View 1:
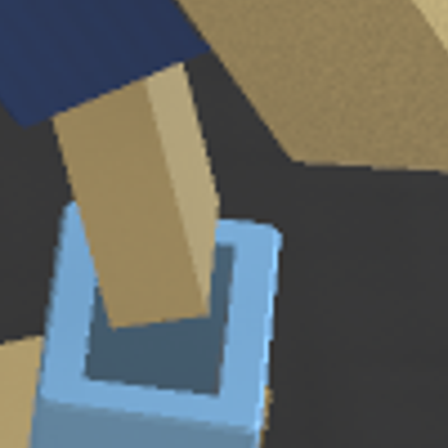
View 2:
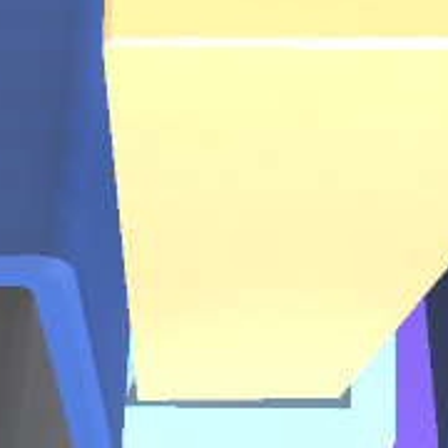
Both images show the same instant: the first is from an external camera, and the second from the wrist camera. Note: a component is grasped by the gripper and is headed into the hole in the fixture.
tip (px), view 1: (166, 266)
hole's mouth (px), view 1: (160, 311)
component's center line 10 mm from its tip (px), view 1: (138, 163)
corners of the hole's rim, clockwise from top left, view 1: (103, 228), (235, 245), (219, 396), (82, 378)
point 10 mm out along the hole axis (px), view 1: (174, 215)
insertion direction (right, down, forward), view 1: [0.01, 0.72, 0.70]
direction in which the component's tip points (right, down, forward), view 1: [0.31, 0.77, 0.56]
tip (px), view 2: (238, 346)
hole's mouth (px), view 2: (236, 337)
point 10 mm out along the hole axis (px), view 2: (232, 361)
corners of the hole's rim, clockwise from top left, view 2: (122, 266), (350, 268), (351, 408), (120, 407)
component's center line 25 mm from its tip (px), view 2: (258, 277)
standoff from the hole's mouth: 4 mm
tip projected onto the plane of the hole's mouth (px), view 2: (239, 336)
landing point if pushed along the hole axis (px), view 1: (159, 308)
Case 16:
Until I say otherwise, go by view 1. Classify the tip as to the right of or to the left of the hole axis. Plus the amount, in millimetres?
0 mm
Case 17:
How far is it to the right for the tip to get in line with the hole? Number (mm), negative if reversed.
0
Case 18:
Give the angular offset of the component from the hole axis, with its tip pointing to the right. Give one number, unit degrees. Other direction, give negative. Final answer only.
19
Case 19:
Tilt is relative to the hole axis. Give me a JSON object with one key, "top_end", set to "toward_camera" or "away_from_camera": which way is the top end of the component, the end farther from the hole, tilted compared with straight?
{"top_end": "away_from_camera"}
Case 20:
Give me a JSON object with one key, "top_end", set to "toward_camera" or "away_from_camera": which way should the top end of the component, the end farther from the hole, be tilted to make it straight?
{"top_end": "toward_camera"}
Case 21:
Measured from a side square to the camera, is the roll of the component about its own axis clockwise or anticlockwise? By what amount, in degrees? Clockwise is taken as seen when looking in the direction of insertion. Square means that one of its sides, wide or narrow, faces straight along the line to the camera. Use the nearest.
12 degrees clockwise
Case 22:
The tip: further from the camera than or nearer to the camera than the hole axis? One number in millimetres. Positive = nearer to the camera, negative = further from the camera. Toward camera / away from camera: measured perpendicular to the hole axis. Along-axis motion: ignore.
0
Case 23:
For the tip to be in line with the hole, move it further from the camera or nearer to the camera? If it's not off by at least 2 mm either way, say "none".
none
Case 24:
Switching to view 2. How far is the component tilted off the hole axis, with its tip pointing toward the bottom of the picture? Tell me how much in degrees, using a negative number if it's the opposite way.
19
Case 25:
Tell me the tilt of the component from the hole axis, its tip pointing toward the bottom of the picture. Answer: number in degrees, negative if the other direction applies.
19
